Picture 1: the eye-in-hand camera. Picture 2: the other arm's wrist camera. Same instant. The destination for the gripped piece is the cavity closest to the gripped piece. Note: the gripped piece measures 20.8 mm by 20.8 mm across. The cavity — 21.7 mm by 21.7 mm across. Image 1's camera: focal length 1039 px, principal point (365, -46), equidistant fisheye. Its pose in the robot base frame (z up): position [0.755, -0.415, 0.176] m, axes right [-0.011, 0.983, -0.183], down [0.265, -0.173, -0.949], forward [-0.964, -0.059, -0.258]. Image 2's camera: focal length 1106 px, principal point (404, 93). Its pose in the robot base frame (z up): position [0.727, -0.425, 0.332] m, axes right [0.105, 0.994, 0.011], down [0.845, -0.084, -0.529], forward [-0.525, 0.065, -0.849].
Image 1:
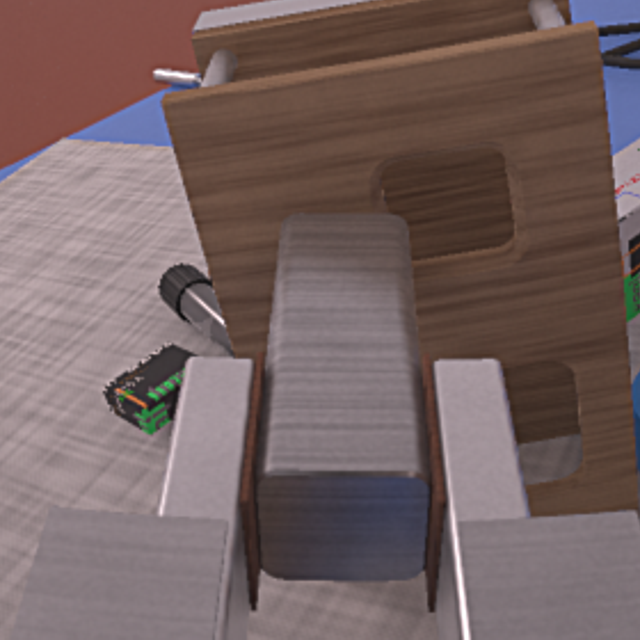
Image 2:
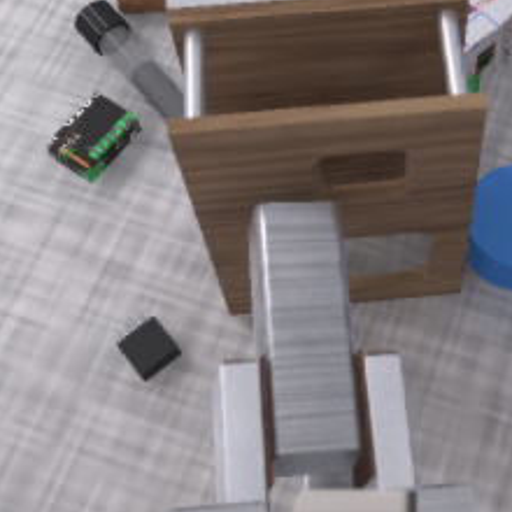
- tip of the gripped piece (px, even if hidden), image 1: (344, 265)
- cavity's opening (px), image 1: (450, 214)
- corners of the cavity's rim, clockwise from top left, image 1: (377, 170), (504, 148), (520, 255), (398, 275)
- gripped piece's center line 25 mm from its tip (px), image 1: (343, 358)
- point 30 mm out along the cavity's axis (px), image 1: (462, 314)
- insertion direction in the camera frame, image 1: [0.01, -0.26, 0.96]
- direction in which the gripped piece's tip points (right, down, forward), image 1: [-0.01, -0.29, 0.96]
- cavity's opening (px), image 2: (364, 177)
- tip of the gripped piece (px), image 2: (293, 218)
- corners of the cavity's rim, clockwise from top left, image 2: (319, 160), (408, 152), (407, 193), (323, 200)
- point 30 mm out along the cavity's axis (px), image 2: (375, 289)
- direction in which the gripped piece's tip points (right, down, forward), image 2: [-0.13, -0.86, 0.50]
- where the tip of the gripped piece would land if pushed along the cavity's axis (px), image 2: (291, 186)
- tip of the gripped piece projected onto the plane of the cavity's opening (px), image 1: (345, 237)
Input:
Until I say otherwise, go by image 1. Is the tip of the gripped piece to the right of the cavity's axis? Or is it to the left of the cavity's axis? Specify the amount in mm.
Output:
18.2 mm left
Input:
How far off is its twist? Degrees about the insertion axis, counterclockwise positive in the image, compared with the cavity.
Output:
-11
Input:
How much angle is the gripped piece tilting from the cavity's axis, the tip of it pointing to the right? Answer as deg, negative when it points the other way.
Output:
-1
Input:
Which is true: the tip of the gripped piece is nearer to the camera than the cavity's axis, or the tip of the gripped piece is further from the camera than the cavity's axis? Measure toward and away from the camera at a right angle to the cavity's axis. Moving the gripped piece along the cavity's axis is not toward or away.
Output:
further
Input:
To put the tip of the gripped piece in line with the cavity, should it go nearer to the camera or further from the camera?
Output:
nearer
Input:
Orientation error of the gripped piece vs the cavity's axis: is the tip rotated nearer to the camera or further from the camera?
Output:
nearer
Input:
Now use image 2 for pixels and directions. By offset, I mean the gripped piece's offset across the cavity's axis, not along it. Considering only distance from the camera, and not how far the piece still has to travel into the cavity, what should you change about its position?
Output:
Move it closer to the camera
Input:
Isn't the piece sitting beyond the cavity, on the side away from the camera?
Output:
Yes
